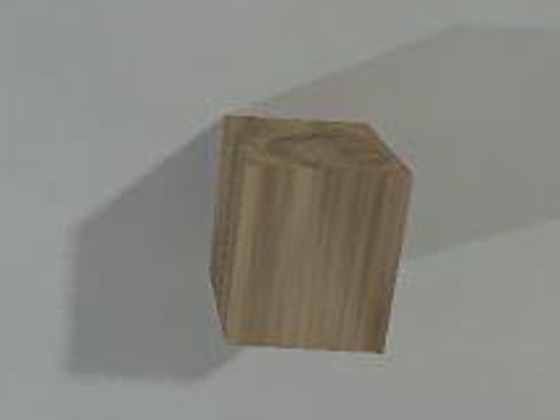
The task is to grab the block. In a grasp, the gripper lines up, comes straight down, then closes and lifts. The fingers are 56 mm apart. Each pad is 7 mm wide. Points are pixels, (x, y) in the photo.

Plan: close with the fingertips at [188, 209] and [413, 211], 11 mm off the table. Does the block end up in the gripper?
Yes.
